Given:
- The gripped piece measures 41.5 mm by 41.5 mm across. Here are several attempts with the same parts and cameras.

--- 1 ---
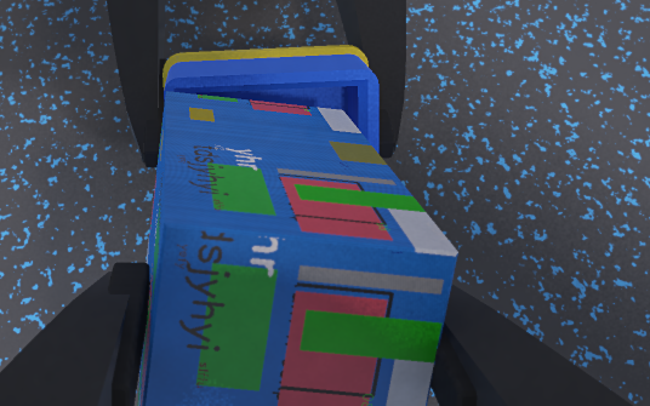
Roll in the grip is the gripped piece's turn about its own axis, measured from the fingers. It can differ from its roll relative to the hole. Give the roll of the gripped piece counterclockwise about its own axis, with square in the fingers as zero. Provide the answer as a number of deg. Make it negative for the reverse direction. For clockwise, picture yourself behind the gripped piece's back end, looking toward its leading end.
-7
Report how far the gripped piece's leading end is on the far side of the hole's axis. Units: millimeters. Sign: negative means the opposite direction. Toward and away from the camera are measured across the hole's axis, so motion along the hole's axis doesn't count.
-2.8
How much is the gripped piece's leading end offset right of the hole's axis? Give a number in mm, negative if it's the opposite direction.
-7.7
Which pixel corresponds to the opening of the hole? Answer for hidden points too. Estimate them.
(273, 175)
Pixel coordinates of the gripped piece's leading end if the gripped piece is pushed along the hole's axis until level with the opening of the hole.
(241, 169)

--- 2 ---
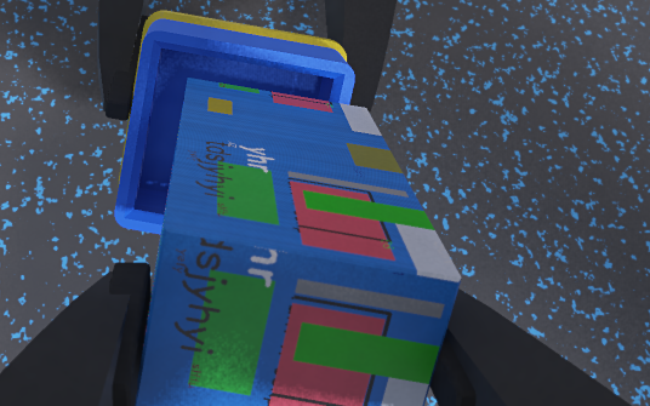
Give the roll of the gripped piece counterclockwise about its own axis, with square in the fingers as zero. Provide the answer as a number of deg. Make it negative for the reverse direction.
-10
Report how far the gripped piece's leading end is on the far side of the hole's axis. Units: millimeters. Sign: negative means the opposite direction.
+3.8
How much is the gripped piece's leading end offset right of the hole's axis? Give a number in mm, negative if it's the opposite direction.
+6.0
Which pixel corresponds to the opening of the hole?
(231, 148)
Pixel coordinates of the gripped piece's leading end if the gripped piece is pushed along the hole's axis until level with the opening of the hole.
(257, 159)

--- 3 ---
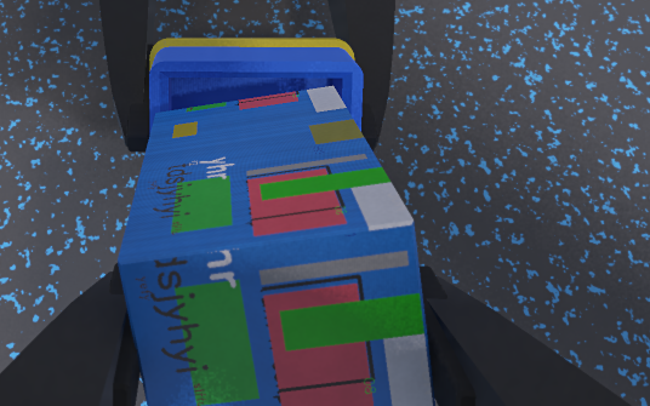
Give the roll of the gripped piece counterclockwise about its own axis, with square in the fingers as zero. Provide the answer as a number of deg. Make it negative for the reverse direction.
+9
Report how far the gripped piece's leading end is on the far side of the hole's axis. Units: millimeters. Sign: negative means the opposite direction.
+0.8
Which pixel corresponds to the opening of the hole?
(254, 162)
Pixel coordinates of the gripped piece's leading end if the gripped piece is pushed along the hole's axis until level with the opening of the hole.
(254, 165)

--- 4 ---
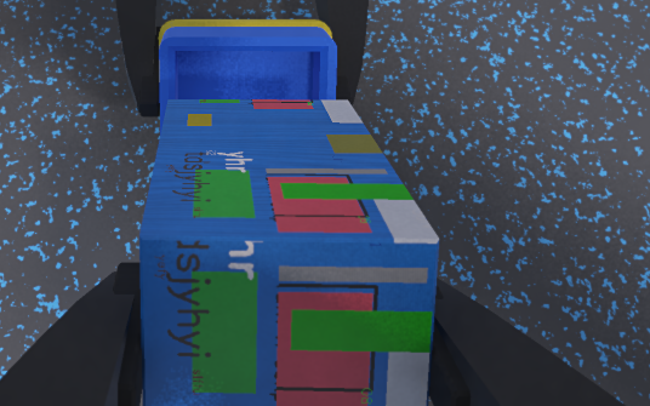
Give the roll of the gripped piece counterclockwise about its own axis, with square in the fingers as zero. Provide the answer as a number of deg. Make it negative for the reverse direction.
0
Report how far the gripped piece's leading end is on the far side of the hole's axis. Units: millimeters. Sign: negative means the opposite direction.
0.0
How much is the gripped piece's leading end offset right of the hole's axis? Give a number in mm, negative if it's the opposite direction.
0.0
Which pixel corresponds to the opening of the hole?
(247, 122)
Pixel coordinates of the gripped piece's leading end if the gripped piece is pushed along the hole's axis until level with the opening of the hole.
(246, 122)

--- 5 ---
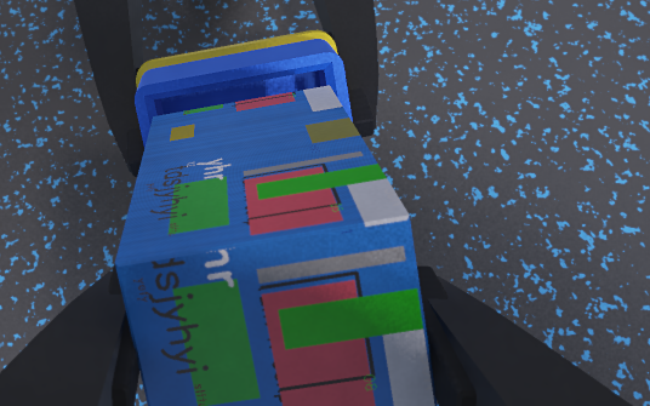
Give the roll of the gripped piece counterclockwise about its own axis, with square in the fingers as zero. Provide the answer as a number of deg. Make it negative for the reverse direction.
+11
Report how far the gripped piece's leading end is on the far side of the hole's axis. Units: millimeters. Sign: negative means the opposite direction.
-0.5
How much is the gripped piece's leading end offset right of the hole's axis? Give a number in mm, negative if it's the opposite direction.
0.0
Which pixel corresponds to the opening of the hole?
(253, 167)
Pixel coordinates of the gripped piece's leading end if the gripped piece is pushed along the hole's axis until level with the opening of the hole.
(253, 166)

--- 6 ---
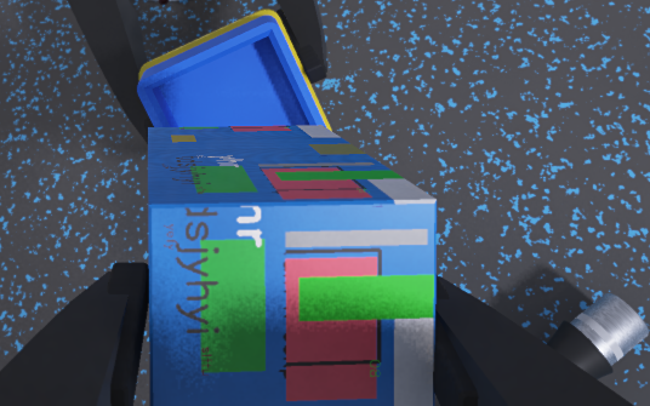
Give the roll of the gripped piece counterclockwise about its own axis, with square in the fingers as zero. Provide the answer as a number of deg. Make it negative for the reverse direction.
0
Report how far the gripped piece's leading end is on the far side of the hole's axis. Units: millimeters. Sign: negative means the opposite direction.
+1.3
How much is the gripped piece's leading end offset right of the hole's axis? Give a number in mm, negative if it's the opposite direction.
-2.0
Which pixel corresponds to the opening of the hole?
(236, 120)
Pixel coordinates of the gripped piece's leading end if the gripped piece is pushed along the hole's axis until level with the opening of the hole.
(231, 124)
